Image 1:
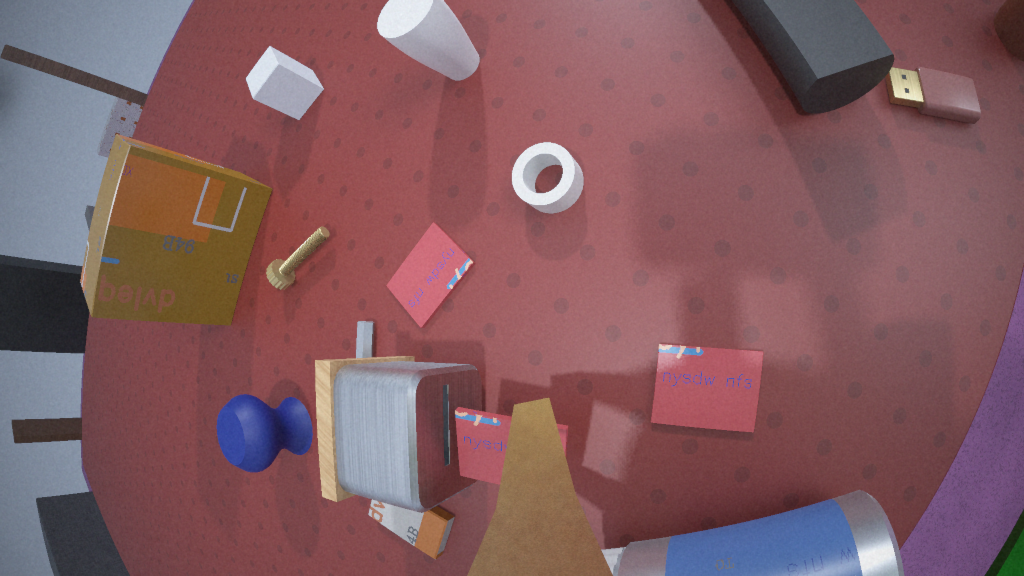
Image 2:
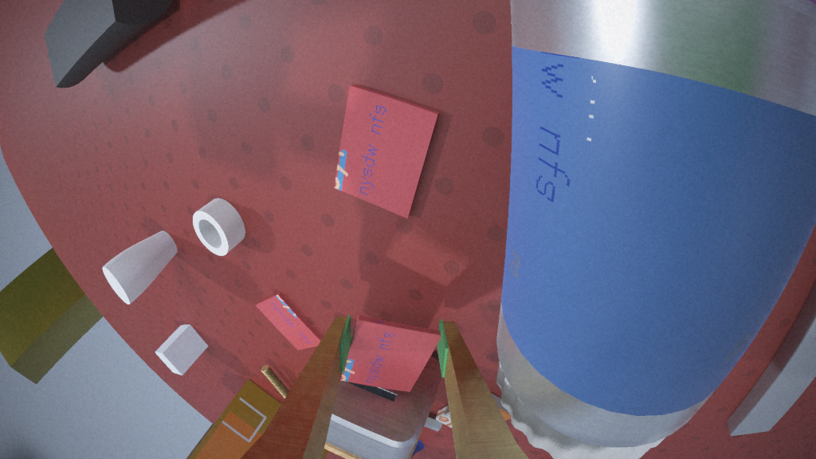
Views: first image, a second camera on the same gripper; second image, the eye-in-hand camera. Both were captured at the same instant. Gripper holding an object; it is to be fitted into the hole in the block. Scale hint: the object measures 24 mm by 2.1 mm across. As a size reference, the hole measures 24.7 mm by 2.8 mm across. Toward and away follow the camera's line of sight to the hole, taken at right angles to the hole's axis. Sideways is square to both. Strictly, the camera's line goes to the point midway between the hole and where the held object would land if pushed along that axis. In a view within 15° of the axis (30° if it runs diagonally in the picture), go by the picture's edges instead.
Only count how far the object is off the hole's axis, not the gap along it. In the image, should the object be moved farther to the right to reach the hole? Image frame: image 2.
No
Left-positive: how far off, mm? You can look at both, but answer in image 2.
-4 mm
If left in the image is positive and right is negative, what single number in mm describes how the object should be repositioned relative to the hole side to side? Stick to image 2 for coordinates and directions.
+4 mm
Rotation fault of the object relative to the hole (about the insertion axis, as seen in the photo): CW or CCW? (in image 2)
CCW
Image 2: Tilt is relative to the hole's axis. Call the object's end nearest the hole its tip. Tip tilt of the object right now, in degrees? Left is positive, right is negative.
+9°
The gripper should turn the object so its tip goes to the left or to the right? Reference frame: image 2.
So the tip goes to the right.
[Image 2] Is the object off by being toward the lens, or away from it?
Toward the lens, 2 mm.
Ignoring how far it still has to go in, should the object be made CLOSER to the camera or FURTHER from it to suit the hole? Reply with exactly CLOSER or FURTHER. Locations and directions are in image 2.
FURTHER
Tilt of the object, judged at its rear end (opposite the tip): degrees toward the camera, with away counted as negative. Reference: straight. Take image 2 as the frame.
-4°
